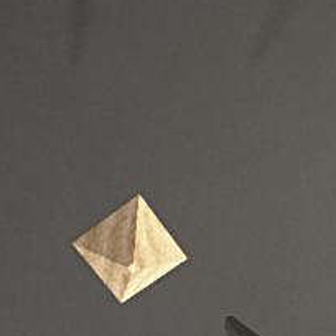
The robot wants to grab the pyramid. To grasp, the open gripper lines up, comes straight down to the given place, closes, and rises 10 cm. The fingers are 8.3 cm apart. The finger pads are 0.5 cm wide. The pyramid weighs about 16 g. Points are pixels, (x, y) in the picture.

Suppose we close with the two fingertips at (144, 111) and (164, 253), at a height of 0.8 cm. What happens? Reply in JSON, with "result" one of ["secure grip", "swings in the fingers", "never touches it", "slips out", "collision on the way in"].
{"result": "collision on the way in"}
